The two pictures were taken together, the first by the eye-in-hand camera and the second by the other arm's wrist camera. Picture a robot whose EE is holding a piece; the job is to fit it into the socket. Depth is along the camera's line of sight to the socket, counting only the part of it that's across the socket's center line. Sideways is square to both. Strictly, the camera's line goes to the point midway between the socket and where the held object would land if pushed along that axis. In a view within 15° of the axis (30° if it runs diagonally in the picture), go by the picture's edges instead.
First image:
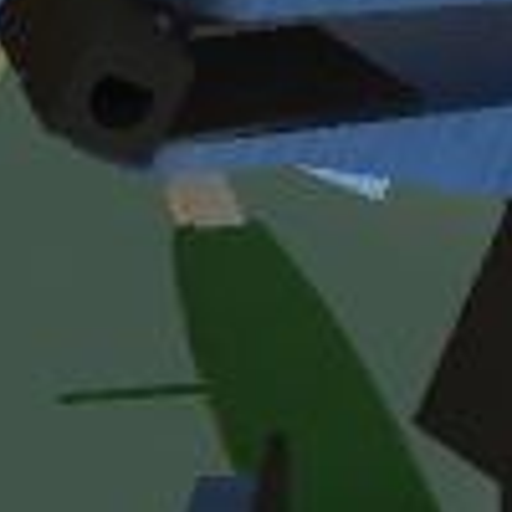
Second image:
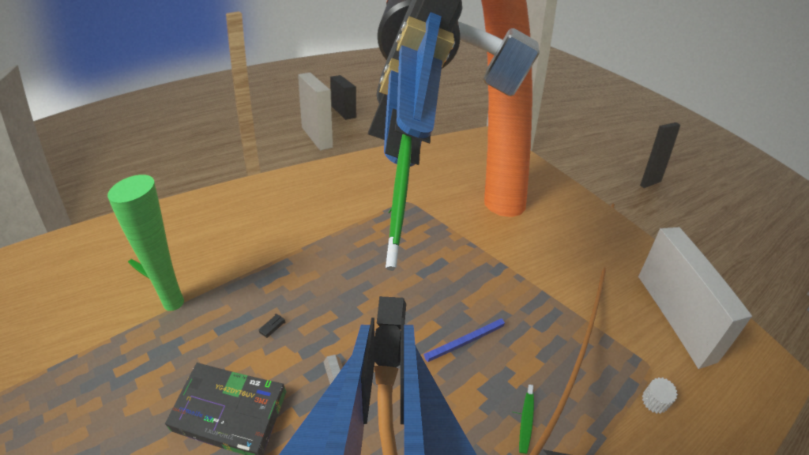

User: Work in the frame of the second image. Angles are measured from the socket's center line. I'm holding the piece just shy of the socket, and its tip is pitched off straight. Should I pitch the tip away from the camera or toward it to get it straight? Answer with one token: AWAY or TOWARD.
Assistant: AWAY
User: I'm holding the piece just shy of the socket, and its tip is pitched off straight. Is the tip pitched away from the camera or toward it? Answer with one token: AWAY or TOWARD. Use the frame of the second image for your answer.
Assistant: TOWARD
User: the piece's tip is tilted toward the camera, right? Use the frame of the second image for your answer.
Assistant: yes
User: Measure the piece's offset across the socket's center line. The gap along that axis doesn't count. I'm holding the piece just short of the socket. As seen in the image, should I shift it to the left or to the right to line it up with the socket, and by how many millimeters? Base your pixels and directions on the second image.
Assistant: To the right, 1.7 mm
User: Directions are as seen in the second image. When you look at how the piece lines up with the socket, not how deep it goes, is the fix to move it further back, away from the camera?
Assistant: Yes
